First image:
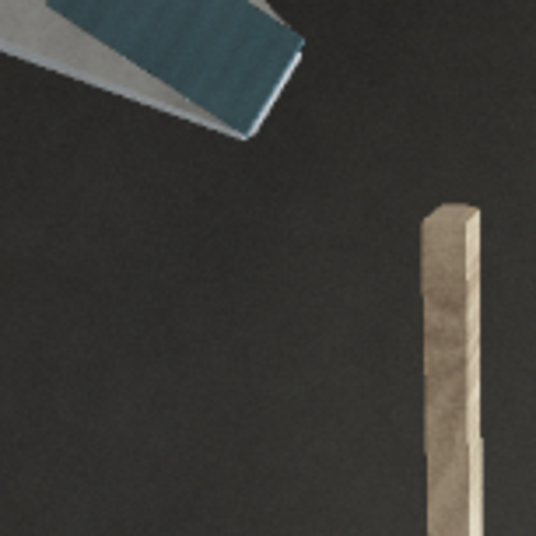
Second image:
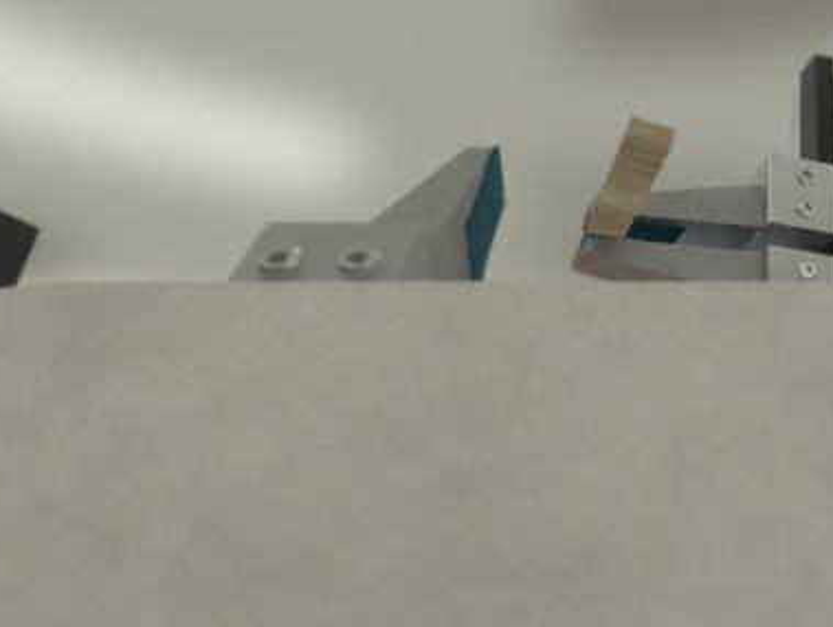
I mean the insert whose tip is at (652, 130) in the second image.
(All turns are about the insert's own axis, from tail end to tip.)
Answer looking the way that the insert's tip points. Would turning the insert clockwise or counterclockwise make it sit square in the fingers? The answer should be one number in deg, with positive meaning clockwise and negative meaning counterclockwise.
8

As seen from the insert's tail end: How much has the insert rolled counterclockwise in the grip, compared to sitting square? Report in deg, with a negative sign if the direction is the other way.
8

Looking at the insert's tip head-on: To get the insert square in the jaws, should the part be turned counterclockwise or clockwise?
Counterclockwise
